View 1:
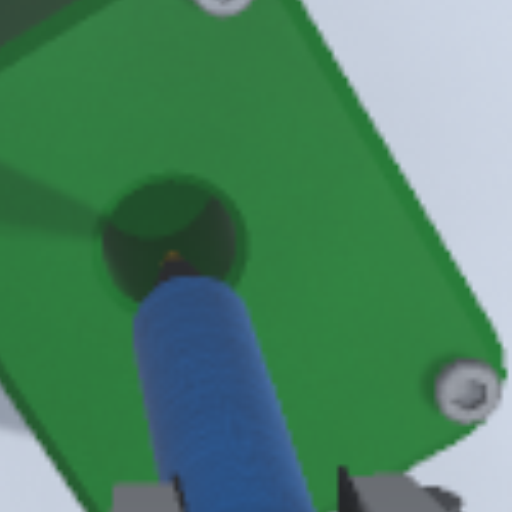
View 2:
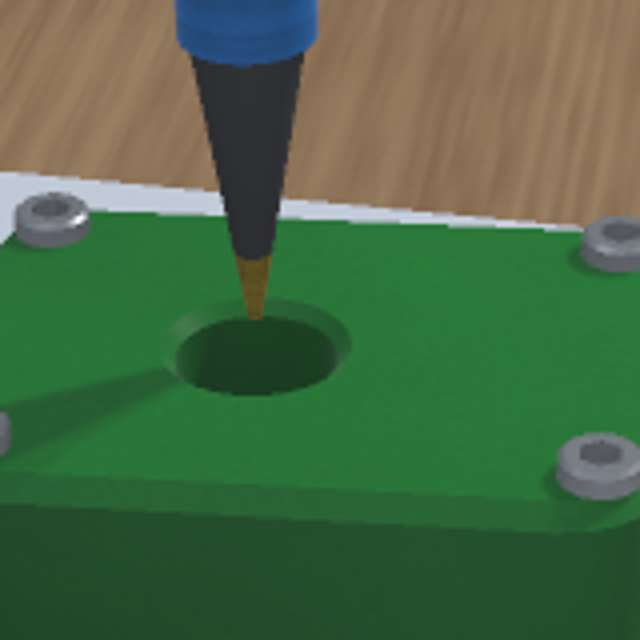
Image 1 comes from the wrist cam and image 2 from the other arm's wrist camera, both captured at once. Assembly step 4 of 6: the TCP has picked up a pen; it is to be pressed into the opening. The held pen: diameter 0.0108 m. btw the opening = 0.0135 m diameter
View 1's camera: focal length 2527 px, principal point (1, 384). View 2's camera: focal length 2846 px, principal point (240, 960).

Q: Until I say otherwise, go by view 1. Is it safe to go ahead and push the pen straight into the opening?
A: Yes. It's lined up and straight, so slide it straight in.

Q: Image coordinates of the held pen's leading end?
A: (171, 255)

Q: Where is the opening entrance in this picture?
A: (169, 248)

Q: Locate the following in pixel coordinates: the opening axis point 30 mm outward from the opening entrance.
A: (194, 344)

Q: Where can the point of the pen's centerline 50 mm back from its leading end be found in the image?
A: (218, 433)

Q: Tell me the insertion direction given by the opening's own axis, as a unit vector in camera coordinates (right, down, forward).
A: [-0.01, -0.33, 0.94]

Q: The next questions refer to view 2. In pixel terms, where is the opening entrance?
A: (256, 345)

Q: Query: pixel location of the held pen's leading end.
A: (255, 316)

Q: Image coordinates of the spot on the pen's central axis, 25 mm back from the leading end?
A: (246, 22)

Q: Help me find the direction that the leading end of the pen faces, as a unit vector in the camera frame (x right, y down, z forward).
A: [0.03, 0.74, 0.67]

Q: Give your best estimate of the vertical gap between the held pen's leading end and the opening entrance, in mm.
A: 2.7 mm

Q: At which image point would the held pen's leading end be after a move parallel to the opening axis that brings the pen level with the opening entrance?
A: (255, 345)

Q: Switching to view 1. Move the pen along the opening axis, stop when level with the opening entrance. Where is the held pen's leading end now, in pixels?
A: (169, 248)
